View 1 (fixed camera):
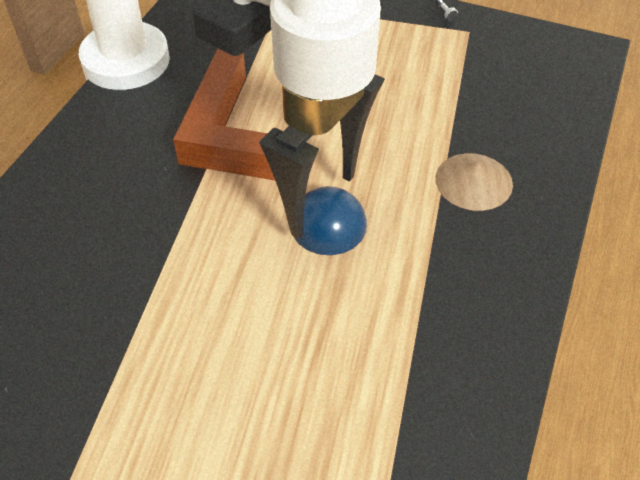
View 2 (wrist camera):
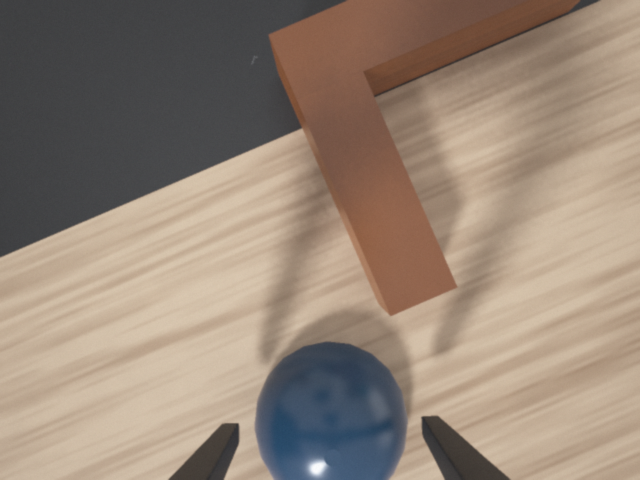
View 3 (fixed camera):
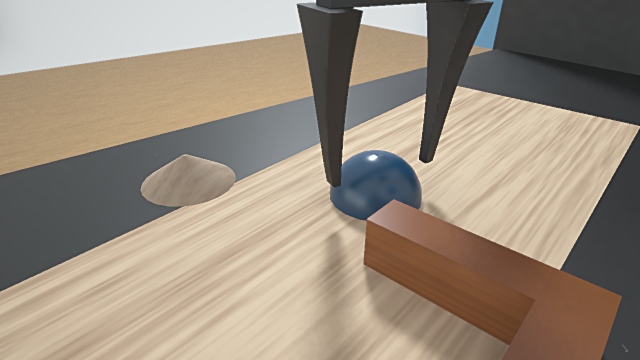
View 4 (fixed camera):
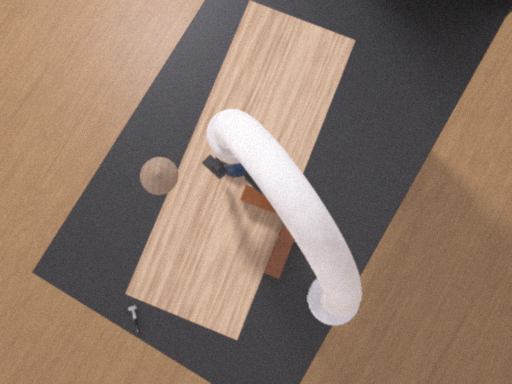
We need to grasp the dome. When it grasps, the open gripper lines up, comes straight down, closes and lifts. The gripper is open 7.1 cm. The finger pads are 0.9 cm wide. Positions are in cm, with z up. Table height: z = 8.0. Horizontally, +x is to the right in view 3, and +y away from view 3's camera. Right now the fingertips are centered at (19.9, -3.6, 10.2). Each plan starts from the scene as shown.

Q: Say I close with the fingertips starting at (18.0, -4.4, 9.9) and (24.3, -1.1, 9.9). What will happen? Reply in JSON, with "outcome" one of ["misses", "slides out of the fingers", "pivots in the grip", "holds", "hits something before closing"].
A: {"outcome": "hits something before closing"}

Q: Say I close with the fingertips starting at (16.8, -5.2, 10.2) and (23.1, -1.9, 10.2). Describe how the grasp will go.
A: It slips out of the fingers as they lift.

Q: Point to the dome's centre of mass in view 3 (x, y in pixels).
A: (376, 180)

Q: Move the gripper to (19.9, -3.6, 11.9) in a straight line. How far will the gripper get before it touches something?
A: All the way
